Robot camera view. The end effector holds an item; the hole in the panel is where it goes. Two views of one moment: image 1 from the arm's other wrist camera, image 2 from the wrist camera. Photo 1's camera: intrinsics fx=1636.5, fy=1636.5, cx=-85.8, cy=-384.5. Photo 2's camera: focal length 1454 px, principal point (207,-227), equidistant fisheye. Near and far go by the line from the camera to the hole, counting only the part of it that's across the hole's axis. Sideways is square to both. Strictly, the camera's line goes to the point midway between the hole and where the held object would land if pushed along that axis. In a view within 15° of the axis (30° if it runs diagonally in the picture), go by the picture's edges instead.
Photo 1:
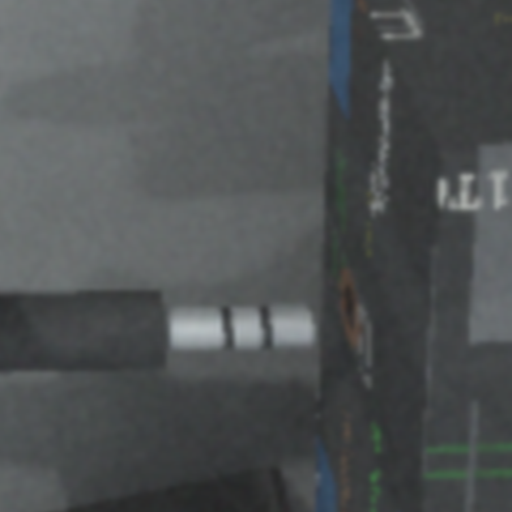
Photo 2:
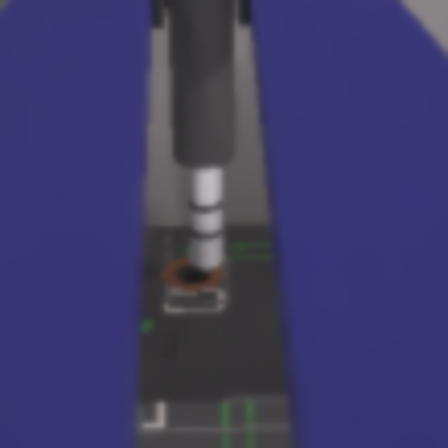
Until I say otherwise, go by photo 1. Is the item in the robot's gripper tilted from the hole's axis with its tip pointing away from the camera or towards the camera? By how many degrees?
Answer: 1° towards

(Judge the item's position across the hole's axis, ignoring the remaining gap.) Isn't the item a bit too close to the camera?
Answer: Yes
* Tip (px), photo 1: (315,325)
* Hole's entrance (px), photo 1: (349,307)
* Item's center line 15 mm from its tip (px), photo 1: (151,329)
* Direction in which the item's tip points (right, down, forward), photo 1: [1.00, -0.03, -0.03]
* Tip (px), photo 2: (207,263)
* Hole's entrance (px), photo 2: (193,274)
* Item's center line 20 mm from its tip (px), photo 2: (203,104)
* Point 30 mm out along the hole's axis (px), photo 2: (184,41)
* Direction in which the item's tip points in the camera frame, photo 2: [0.02, 0.97, 0.24]
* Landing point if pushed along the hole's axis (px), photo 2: (208,295)
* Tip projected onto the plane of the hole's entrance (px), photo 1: (362,324)

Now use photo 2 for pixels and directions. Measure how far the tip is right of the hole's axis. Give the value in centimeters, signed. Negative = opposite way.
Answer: +0.2

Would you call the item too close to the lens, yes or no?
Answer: Yes
